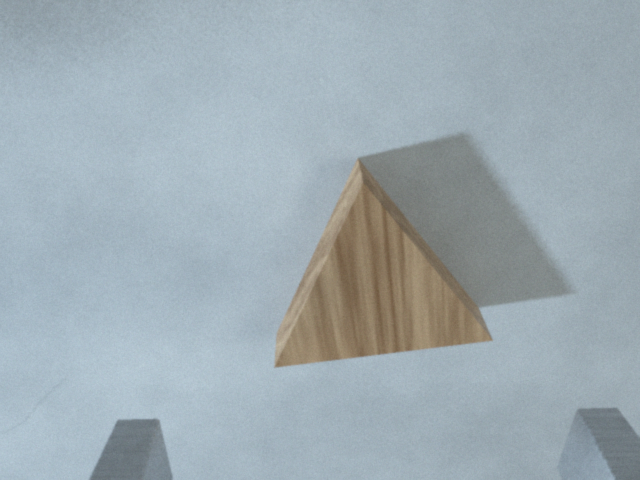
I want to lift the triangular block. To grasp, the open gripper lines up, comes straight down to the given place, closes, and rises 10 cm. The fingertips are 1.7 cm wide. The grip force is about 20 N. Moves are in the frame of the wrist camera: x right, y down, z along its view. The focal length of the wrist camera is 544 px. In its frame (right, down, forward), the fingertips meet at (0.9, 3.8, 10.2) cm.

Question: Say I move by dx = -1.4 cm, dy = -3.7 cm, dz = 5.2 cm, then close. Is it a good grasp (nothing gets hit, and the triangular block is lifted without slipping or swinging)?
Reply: No.

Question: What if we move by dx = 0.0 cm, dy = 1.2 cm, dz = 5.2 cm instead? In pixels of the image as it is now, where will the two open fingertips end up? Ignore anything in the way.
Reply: (218, 420) and (483, 414)

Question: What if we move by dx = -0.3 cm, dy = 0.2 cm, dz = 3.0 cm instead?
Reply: (190, 410) and (499, 403)

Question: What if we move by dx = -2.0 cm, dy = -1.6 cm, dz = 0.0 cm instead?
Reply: (56, 362) and (458, 353)
